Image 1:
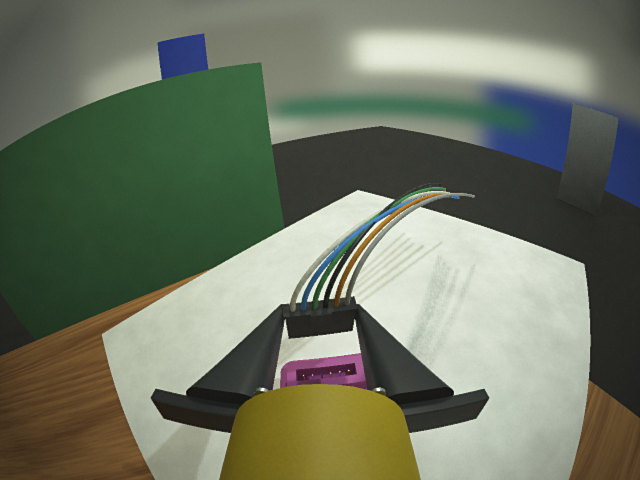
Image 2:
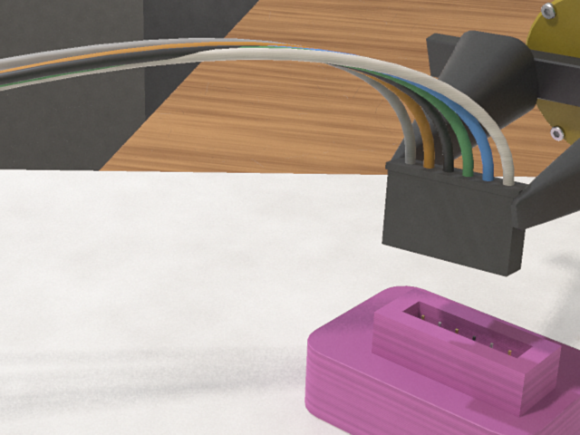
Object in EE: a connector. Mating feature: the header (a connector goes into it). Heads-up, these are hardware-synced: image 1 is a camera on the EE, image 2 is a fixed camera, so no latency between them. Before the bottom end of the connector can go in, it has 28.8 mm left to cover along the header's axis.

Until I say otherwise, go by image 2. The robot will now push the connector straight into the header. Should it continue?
Not yet. Swing the connector's rear end 8° closer to the camera, pivoting on its bottom. Twist it 4° clockwise, as seen from its rear end. Shift the connector 6.6 mm right and 12.5 mm farther from the camera. Then push it straight in.
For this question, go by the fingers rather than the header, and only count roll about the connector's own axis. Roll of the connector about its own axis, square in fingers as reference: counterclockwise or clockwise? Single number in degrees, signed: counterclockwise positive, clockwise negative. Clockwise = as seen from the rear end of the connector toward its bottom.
+8
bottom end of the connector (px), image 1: [320, 329]
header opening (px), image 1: [326, 372]
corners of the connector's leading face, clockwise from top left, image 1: [287, 327], [349, 320], [352, 331], [288, 339]
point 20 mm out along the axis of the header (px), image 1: [323, 356]
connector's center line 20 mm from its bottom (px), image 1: [320, 310]
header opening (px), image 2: [466, 328]
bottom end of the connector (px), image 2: [449, 257]
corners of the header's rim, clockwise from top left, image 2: [401, 311], [419, 301], [533, 346], [516, 358]
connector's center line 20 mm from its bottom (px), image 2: [456, 187]
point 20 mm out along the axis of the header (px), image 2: [472, 267]
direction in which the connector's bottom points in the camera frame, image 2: [-0.06, 0.96, 0.28]
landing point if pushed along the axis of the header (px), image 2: [440, 347]
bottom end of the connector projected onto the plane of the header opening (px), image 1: [323, 355]
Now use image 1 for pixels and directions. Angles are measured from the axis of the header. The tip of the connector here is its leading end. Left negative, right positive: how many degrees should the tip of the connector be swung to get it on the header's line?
4°
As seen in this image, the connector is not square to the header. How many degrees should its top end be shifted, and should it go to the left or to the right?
4 degrees, to the left
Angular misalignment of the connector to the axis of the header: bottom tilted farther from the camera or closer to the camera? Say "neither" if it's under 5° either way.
farther
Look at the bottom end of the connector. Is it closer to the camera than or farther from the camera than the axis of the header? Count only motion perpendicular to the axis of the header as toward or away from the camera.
farther
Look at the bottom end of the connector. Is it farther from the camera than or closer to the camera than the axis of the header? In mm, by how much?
farther, 14.2 mm
